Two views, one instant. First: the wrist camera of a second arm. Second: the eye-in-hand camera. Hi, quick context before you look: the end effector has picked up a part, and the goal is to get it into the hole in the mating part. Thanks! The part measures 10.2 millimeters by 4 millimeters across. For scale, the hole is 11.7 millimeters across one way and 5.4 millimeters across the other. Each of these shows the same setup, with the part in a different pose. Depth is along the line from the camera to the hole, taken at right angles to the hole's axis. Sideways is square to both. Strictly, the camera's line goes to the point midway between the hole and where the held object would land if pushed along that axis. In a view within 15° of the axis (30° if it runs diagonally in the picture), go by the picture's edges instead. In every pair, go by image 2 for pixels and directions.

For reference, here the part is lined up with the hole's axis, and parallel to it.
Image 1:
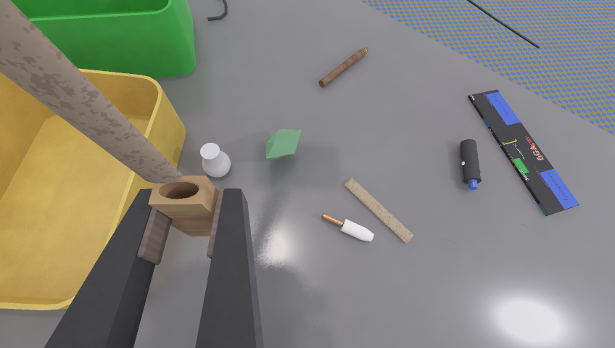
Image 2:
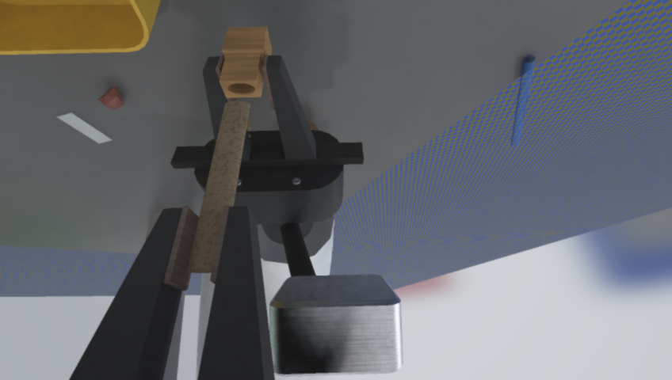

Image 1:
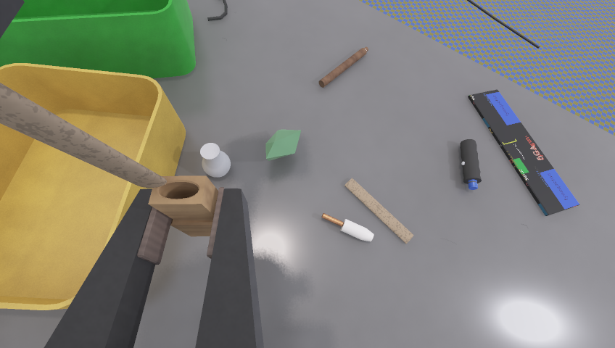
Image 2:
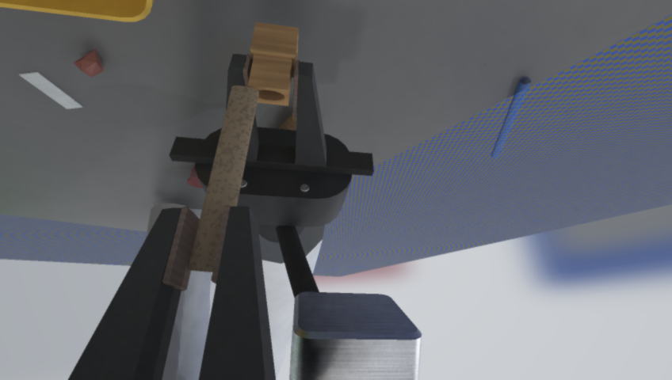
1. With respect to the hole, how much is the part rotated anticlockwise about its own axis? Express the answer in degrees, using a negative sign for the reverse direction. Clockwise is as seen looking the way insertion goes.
-3.7
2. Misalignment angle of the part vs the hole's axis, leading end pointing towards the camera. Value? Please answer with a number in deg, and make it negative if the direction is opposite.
6.4
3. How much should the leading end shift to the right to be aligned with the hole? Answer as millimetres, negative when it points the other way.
8.9
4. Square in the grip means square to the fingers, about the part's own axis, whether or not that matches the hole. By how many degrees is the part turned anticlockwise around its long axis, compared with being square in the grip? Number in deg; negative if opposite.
-11.2

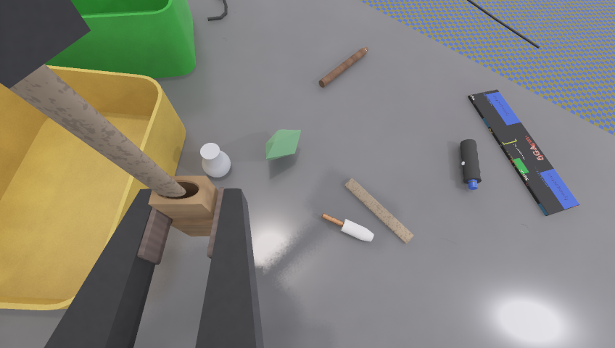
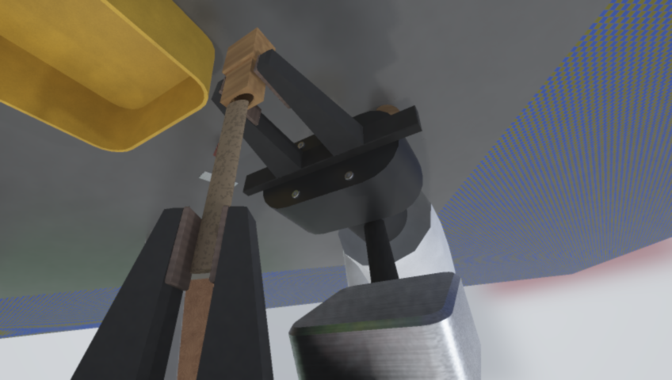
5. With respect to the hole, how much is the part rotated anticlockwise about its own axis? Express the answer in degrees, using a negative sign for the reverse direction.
-10.5
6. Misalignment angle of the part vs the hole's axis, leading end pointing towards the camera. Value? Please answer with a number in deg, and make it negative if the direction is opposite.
0.3
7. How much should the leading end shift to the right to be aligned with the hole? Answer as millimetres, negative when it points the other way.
1.3
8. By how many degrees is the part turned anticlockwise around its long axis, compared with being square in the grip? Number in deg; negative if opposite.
20.4

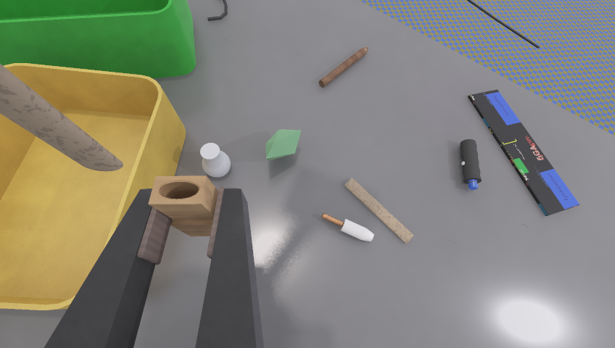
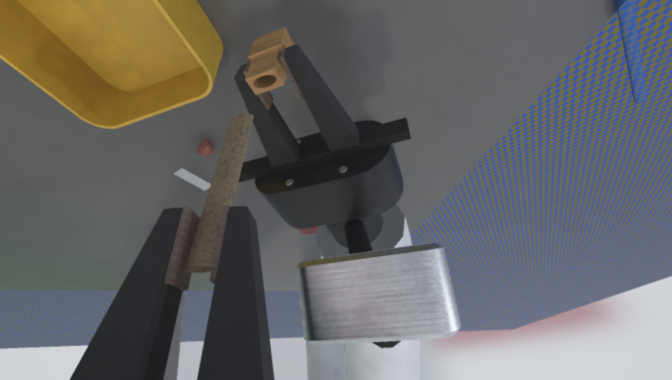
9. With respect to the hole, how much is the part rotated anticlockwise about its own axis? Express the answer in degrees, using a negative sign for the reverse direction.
-9.3
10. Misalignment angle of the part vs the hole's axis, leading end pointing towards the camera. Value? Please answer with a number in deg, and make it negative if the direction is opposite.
-1.6
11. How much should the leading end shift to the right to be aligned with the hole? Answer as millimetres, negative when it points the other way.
4.6
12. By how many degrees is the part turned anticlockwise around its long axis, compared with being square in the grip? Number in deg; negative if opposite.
11.2
